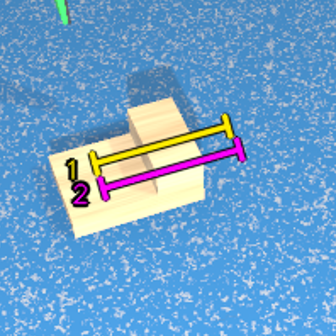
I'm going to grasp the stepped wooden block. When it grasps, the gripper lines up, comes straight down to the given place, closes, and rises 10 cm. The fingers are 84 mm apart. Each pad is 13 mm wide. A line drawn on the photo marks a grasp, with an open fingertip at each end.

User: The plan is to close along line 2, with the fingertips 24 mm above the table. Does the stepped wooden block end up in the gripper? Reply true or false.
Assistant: true
